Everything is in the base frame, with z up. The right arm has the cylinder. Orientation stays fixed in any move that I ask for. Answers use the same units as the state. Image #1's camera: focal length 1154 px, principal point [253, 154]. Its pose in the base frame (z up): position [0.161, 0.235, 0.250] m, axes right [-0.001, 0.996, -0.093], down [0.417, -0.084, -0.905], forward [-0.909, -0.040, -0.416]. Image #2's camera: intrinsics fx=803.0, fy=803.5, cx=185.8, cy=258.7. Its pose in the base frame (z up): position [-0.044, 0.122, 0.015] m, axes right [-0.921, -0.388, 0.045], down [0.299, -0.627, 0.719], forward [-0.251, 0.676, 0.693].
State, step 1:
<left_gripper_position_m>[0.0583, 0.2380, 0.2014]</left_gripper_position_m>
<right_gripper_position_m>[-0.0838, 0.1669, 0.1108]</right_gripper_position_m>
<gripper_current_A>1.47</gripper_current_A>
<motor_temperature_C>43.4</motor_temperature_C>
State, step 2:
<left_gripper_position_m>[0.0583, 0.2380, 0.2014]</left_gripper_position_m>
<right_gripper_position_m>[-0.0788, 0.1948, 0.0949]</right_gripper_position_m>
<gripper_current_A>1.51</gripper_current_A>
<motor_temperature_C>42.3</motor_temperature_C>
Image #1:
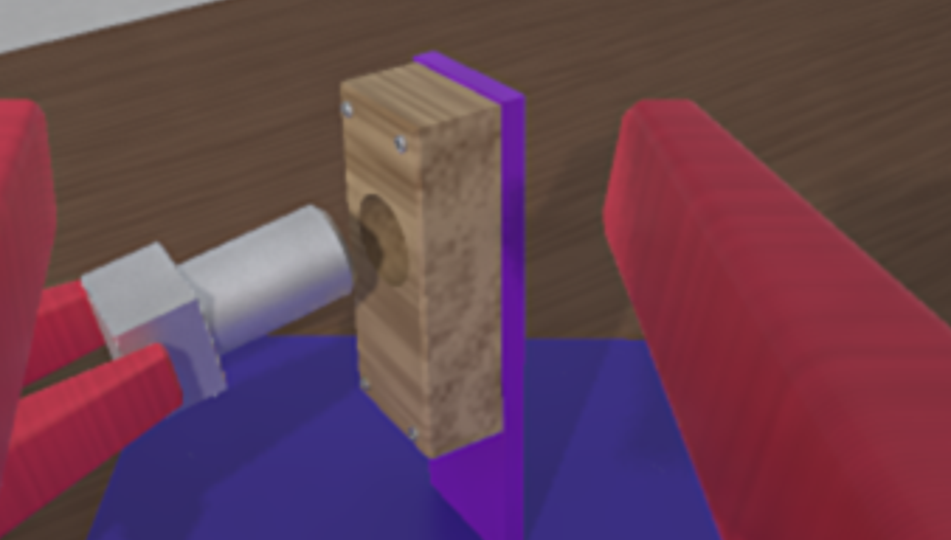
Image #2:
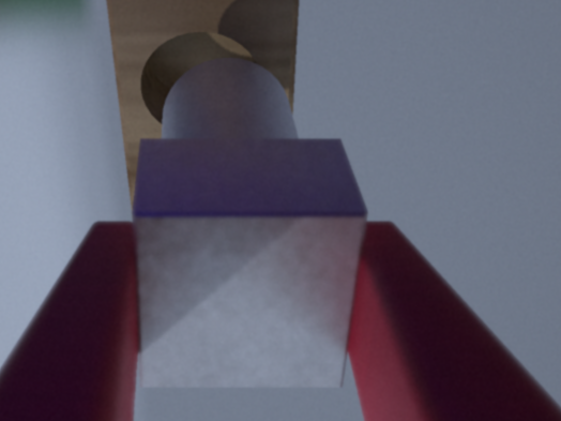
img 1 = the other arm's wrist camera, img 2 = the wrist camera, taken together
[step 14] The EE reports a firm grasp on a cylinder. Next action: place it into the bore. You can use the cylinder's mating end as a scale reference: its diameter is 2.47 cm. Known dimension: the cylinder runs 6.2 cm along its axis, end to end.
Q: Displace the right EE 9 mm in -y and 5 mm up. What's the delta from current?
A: [0.0000, -0.0090, 0.0050]
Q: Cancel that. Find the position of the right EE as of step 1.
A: [-0.0838, 0.1669, 0.1108]
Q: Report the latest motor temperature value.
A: 42.3 C
